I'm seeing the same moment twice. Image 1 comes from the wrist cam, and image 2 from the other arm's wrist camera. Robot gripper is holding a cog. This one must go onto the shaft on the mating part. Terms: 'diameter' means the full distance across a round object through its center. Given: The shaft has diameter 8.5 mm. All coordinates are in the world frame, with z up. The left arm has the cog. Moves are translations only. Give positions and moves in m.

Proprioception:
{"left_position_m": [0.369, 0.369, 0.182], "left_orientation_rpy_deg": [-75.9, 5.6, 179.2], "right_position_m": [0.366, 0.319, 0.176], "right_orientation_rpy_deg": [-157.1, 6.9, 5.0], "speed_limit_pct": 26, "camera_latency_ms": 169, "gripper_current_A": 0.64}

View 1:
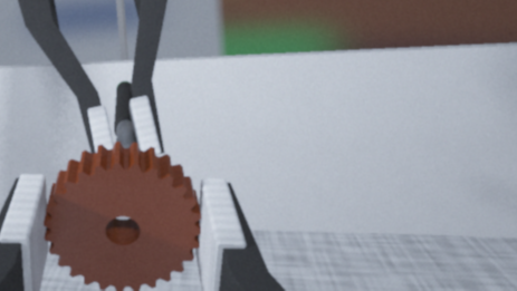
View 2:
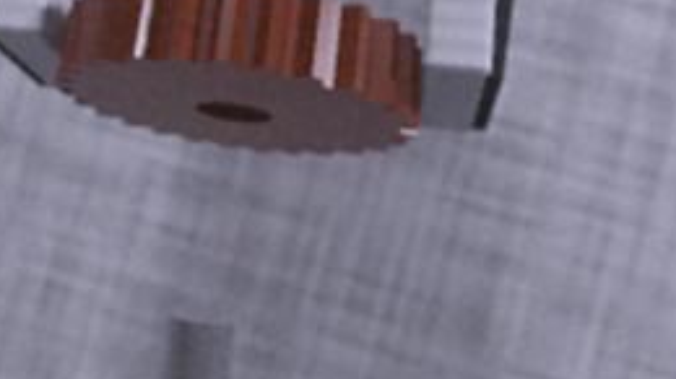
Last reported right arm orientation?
[-157.1, 6.9, 5.0]
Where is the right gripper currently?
[0.366, 0.319, 0.176]
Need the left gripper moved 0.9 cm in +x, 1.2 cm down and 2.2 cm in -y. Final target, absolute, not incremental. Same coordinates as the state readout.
[0.378, 0.347, 0.170]
